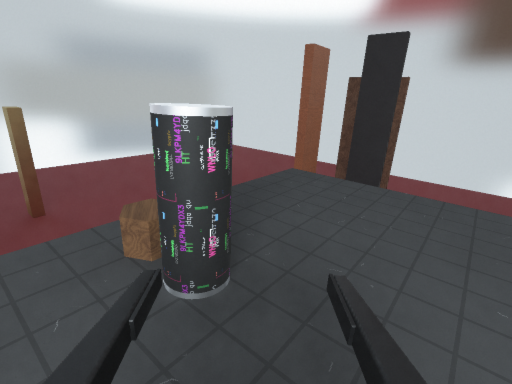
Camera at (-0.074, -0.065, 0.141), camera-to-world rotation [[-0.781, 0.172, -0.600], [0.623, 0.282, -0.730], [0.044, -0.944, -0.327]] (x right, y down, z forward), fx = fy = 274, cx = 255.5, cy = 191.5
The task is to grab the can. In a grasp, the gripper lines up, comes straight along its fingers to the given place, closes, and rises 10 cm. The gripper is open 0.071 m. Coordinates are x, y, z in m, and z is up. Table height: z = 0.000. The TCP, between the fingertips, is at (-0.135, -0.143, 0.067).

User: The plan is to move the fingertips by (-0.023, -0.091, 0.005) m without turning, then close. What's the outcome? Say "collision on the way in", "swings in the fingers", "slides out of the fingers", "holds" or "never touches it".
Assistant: holds

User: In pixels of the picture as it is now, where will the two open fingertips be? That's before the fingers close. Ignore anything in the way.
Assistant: (145, 194) and (245, 198)

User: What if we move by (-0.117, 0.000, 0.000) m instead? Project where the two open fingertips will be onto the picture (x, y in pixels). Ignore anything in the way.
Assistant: (330, 215) and (433, 219)

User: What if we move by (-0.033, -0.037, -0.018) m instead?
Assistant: (195, 252) and (309, 255)

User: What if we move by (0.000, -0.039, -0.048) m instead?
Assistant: (142, 311) and (263, 314)

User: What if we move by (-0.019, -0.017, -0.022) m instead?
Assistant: (187, 283) and (318, 287)

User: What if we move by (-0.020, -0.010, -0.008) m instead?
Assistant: (194, 266) and (333, 270)

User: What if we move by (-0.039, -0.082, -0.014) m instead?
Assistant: (174, 217) and (269, 220)

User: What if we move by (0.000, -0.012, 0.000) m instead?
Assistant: (152, 263) and (306, 268)

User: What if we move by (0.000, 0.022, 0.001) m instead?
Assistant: (183, 303) and (375, 308)
